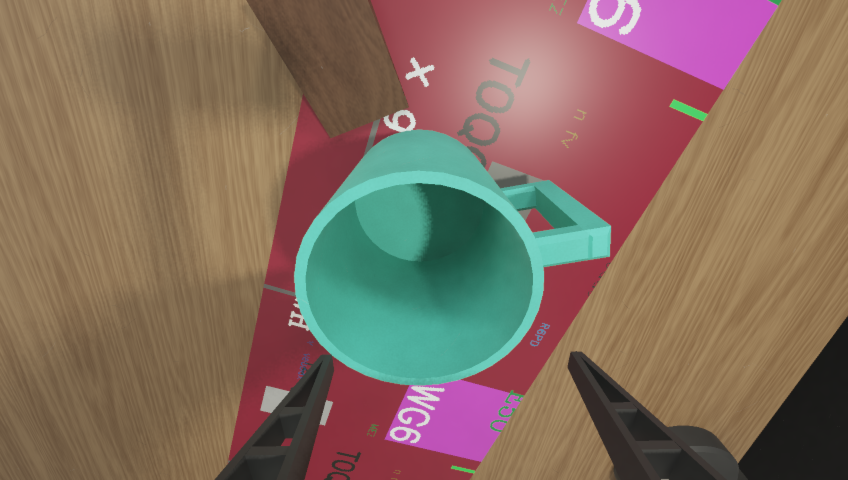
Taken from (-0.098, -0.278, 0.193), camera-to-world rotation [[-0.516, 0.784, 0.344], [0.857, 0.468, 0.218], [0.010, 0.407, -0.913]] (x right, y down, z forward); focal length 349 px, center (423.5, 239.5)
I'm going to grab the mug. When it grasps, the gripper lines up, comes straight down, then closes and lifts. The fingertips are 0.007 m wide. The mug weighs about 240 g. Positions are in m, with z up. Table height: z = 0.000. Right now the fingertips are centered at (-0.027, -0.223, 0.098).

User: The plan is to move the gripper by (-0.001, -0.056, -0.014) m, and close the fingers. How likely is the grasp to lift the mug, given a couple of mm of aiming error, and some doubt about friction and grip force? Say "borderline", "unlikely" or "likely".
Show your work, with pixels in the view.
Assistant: Open fingertips: (200, 270) and (436, 267)
Their height above the table: 0.083 m
Way in: clear.
The fingers overlap it by 0.014 m from their tips.
Width at the pads: 0.002 m
Once gripped, the pads press on it head-on.
Weight: about 240 g
Center of mass: (432, 226), 0.044 m horizontally from the middle of where it's gripped
The pads can hold that.
Answer: likely

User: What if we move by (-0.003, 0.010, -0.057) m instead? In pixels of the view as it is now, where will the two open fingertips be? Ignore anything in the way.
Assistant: (379, 284) and (544, 282)

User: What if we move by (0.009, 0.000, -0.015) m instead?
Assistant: (331, 351) and (539, 348)
